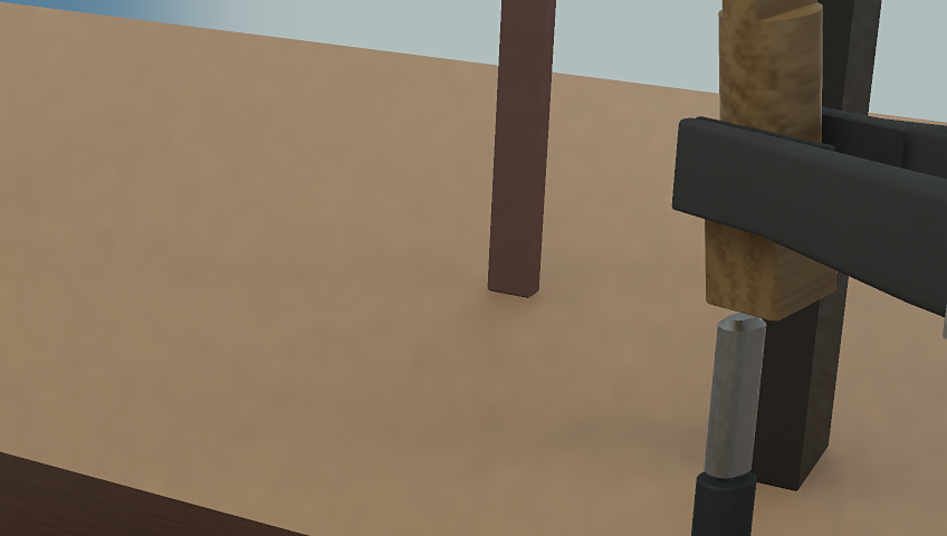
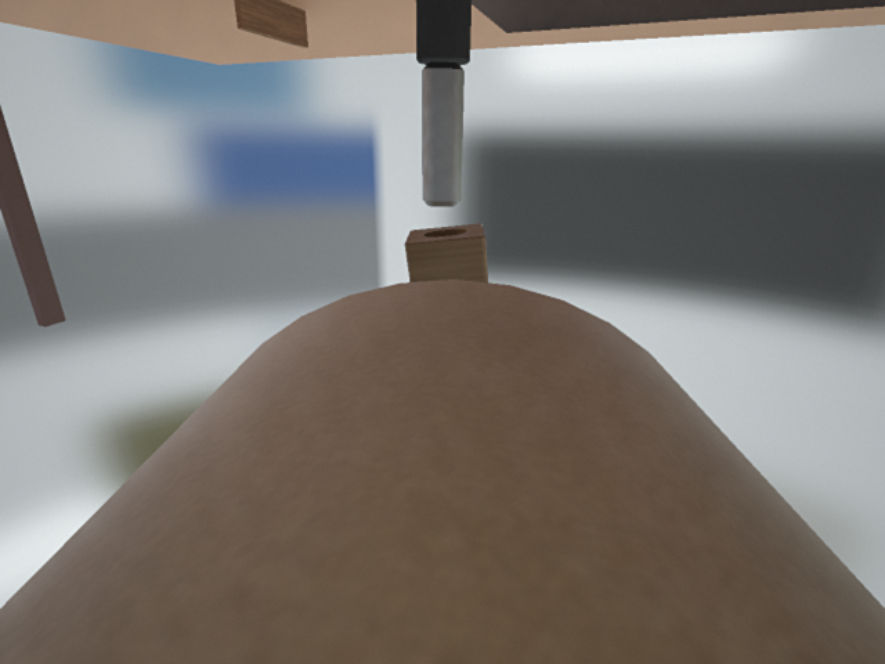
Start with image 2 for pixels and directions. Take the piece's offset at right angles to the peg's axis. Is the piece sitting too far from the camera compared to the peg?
No

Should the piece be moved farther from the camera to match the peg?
Yes

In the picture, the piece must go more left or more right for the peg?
More left

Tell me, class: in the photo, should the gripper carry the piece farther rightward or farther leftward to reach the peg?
It should carry it farther leftward.

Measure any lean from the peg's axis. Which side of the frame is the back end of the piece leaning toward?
Right

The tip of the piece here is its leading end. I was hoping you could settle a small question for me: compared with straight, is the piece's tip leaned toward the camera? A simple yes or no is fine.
Yes
